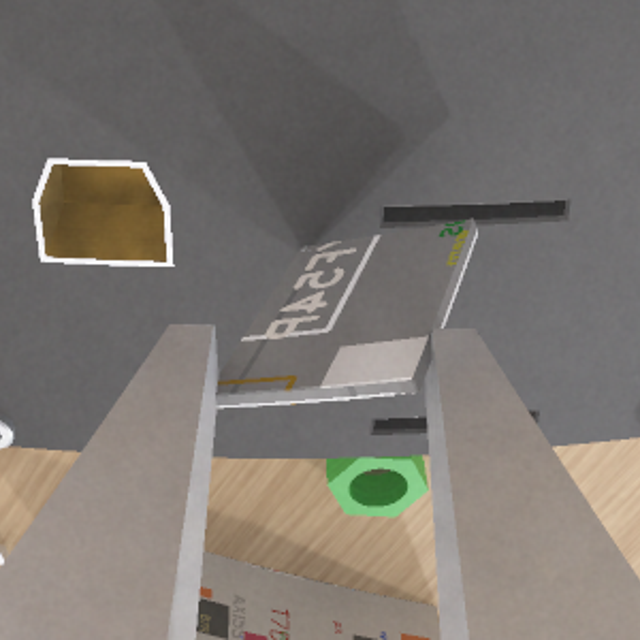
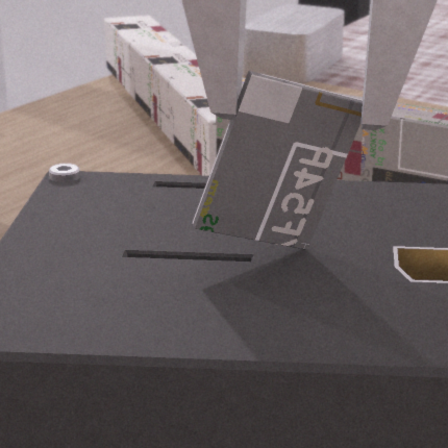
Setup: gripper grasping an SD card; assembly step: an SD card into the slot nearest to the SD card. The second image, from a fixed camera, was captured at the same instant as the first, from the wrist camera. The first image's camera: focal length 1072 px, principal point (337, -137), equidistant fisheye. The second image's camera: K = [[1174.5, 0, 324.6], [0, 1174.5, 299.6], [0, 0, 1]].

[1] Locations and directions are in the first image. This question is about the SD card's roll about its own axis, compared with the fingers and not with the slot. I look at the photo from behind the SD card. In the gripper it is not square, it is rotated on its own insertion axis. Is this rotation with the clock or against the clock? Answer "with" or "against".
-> against
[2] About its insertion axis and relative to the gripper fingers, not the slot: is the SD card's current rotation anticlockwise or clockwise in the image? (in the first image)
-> anticlockwise
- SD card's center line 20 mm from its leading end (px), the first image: (341, 330)
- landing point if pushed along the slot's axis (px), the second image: (250, 255)
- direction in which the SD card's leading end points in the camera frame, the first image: [0.30, -0.21, 0.93]
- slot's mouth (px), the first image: (476, 214)
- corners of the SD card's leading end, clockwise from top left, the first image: (301, 246), (473, 217), (478, 231), (307, 259)
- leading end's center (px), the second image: (250, 237)
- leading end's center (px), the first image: (387, 240)
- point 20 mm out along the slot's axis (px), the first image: (502, 305)
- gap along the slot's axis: 3.9 mm
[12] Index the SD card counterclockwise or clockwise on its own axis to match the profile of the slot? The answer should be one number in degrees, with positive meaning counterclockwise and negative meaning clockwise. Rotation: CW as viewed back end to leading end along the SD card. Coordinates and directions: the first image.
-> -21
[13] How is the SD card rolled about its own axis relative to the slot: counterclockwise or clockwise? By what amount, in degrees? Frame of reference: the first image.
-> 21 degrees counterclockwise
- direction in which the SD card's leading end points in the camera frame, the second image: [-0.36, 0.83, 0.43]
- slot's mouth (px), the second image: (188, 255)
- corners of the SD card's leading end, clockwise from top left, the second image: (191, 223), (303, 245), (307, 250), (194, 229)
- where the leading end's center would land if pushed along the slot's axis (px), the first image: (385, 223)
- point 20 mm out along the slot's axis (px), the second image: (186, 157)
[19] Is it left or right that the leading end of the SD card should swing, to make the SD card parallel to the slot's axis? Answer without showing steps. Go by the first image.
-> left
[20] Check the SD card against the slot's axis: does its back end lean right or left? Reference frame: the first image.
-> left
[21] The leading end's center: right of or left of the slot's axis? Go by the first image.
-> left
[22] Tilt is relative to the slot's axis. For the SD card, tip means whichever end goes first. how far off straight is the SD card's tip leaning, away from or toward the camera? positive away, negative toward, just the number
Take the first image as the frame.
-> +6°
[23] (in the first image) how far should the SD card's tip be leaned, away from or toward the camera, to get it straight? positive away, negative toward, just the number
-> -6°
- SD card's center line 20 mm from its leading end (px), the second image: (286, 146)
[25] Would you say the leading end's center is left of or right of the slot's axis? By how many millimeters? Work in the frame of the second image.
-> 12.0 mm right
